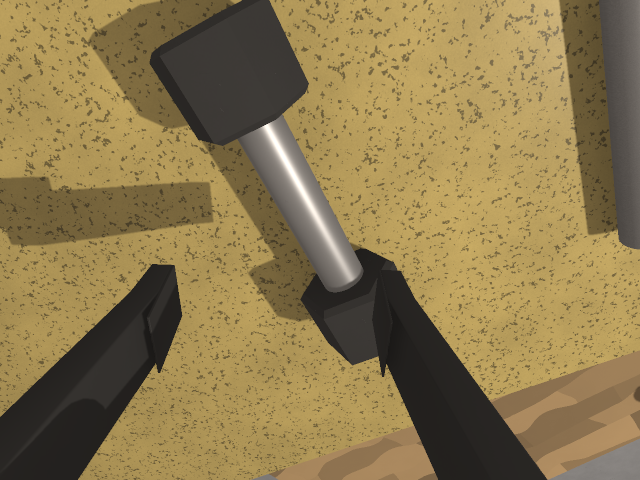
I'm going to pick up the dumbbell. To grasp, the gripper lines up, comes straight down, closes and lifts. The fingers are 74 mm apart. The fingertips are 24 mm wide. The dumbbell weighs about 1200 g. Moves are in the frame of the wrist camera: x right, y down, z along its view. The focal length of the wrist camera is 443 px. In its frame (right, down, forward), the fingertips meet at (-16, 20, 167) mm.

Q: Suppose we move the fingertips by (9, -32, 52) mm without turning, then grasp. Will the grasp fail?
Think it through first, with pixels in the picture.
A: Open fingertips: (230, 214) and (379, 219)
Their height above the table: 35 mm
Way in: clear.
The fingers overlap it by 2 mm from their tips.
They meet a corner or a slope.
That's too steep for friction to hold.
Answer: Yes.
